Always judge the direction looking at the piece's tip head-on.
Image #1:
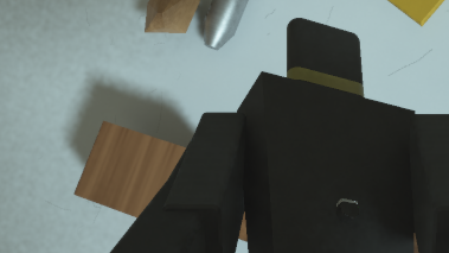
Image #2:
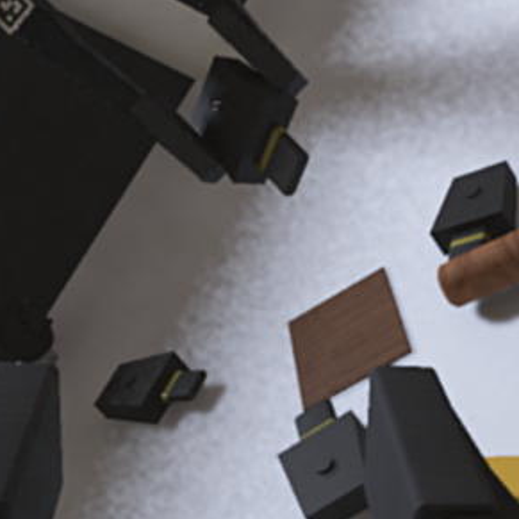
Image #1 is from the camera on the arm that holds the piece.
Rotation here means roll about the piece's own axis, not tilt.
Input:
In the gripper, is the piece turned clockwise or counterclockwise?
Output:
counterclockwise
